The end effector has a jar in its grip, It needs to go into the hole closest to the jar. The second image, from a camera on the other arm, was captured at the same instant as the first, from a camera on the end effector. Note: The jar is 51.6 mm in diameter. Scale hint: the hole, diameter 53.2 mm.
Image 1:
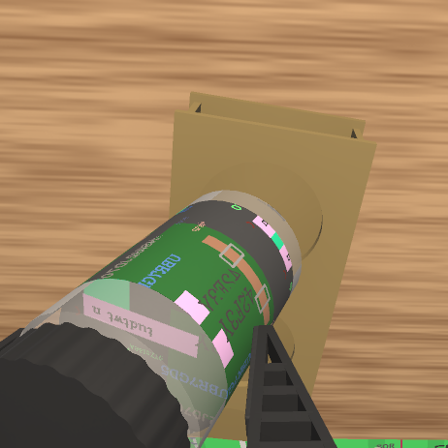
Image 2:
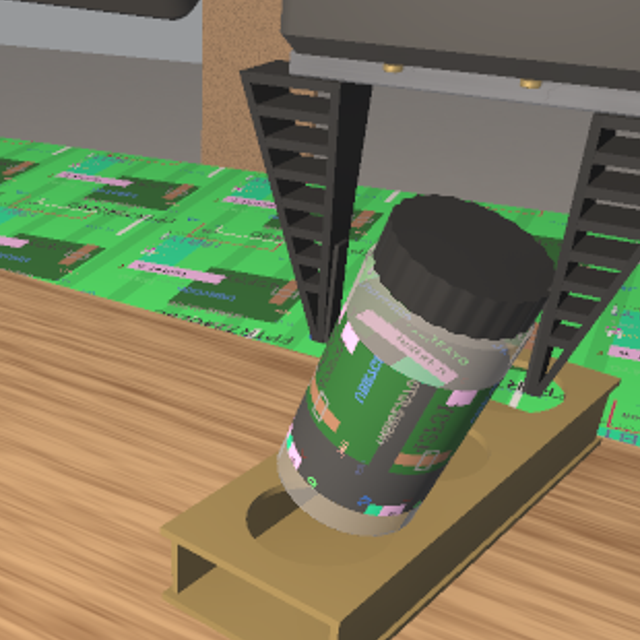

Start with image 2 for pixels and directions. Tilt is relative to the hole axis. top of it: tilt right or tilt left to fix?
left
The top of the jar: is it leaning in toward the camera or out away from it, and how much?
In toward the camera, 10 degrees
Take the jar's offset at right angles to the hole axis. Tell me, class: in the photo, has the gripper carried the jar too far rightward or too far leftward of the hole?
It has carried it too far rightward.
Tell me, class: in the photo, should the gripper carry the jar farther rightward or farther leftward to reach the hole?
It should carry it farther leftward.
